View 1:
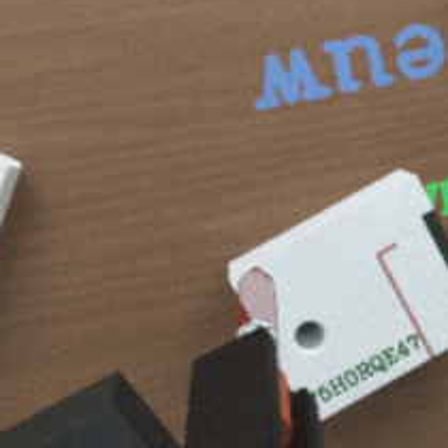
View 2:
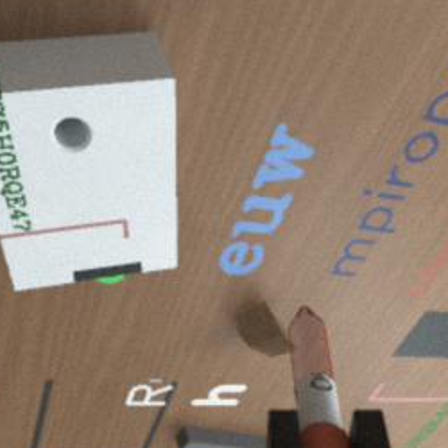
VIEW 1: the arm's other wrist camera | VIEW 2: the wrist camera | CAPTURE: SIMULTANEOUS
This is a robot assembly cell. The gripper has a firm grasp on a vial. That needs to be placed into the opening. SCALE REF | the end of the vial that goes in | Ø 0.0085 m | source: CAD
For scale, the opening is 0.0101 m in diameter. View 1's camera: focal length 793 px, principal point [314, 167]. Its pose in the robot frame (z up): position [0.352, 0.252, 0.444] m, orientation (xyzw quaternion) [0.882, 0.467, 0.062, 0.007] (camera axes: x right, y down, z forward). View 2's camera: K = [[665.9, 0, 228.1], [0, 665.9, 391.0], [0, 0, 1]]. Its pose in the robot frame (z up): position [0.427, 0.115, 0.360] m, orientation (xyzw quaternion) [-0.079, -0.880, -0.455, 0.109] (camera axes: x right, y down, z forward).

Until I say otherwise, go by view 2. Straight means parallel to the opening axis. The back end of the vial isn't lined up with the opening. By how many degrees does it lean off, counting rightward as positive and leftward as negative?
-13°
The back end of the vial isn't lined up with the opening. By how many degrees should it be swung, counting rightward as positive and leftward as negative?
+13°
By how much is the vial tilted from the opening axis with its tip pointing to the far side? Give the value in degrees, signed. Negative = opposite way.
13
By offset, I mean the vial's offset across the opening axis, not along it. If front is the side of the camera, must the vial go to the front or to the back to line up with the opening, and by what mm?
To the front, 12 mm.
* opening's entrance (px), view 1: [310, 336]
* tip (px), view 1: [255, 270]
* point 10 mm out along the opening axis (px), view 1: [312, 345]
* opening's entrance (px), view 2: [71, 134]
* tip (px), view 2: [304, 309]
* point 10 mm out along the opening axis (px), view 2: [76, 154]
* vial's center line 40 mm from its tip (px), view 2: [320, 433]
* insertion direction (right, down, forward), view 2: [-0.26, -0.78, 0.56]
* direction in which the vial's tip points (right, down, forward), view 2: [0.00, -0.70, 0.71]
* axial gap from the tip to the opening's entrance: 81 mm
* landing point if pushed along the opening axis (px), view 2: [218, 122]
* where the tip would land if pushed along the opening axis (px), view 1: [248, 222]
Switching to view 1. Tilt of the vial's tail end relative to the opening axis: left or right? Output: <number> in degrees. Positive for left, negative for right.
1
